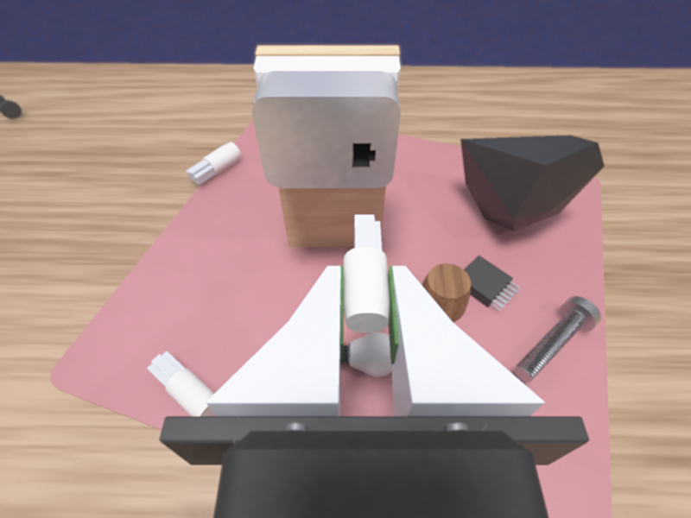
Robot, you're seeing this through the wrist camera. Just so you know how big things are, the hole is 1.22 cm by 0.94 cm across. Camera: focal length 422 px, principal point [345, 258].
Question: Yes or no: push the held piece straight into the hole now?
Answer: Yes. It's lined up and straight, so push it straight in.
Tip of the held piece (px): [363, 225]
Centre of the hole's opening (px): [361, 155]
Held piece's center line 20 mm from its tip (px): [365, 270]
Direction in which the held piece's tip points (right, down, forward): [0.00, -0.79, 0.61]
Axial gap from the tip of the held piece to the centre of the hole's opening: 38.8 mm
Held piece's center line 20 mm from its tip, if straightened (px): [365, 271]
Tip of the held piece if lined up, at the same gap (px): [363, 225]
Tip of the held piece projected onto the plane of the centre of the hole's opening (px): [361, 155]
